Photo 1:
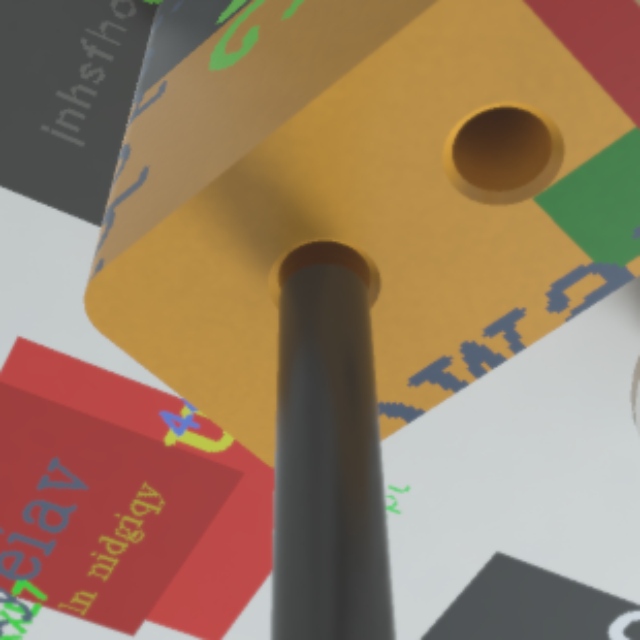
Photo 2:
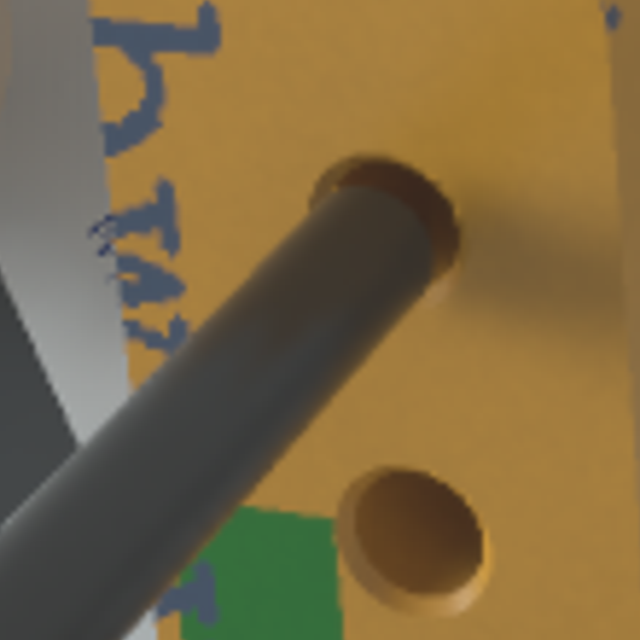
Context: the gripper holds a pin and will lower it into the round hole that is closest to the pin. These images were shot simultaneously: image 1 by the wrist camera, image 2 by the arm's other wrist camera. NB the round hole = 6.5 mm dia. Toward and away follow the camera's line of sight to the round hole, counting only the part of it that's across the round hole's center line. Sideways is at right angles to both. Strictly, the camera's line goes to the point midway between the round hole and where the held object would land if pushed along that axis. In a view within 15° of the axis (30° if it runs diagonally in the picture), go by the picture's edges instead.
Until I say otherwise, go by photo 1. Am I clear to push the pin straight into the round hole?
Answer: Yes. It's lined up and straight, so slide it straight in.
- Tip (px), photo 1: (324, 300)
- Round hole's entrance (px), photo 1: (324, 284)
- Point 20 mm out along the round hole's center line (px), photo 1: (329, 507)
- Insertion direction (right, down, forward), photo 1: [0.02, -0.50, 0.87]
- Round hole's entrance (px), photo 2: (386, 233)
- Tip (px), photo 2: (370, 250)
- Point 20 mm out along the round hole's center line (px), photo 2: (169, 469)
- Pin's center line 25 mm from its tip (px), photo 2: (81, 563)
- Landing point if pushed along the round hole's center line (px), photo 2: (386, 232)
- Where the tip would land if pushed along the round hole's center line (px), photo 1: (323, 284)
